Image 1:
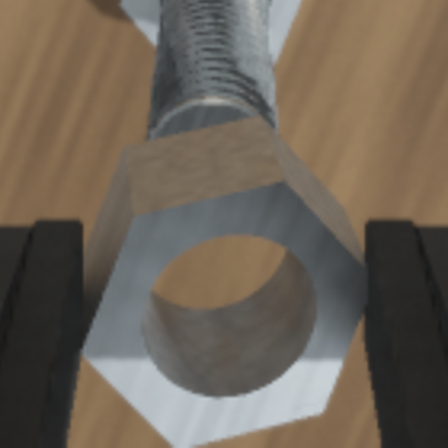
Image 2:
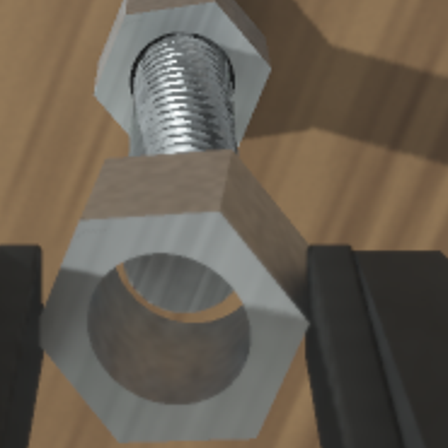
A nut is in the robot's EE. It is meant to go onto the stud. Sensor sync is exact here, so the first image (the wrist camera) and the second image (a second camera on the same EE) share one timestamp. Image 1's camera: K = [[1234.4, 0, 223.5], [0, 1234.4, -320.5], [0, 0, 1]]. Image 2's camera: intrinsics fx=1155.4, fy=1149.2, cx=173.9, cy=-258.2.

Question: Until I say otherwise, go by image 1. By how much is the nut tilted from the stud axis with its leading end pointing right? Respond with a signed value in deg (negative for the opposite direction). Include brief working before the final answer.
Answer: Leading end at (211, 235)
10 mm back along its center line: (241, 361)
If it were straight, that would be at (208, 363)
The difference has a component of 32.7 px right
At about 21.63 px/mm, that's 32.7 / 21.63 = 1.5 mm
Its back end leans asin(1.5 / 10) = 9° that way, so its leading end points left
So: -9
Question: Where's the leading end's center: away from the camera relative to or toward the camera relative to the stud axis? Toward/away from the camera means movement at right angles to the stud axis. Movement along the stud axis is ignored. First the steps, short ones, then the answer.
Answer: Image 1: leading end at (211, 235), stud at (212, 163)
Image 2: leading end at (186, 254), stud at (185, 258)
Let g be the gap along the axis, d the offset away from image 1's camera, and s the offset to the right in image 1
s ≈ 0.0 mm
In image 1 it looks 3.6 mm out along the axis: 0.5 g + 0.87 d = 3.6
In image 2 it looks -0.2 mm out along the axis: 0.54 g - 0.84 d - 0.03 s = -0.2
Solving: g = 3.2 mm, d = 2.3 mm
So: Away
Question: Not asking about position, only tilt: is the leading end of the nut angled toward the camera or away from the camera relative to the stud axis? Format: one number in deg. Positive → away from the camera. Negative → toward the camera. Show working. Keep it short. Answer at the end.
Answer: Leading end at (211, 235)
10 mm back along its center line: (241, 361)
If it were straight, that would be at (208, 363)
The difference has a component of 0.5 px toward the camera
At about 19.66 px/mm, that's 0.5 / 19.66 = 0.0 mm
Its back end leans asin(0.0 / 10) = 0° that way
So: 0
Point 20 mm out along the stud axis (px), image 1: (207, 426)
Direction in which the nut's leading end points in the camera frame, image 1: [-0.15, -0.14, 0.98]
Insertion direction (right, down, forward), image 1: [0.00, -0.15, 0.99]
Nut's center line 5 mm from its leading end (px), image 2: (173, 308)
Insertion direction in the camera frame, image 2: [0.00, -0.15, 0.99]
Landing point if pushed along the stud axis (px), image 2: (185, 223)
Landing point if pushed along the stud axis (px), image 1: (211, 201)
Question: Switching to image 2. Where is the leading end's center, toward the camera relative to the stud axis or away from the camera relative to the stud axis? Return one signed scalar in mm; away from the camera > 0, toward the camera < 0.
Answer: -2.3
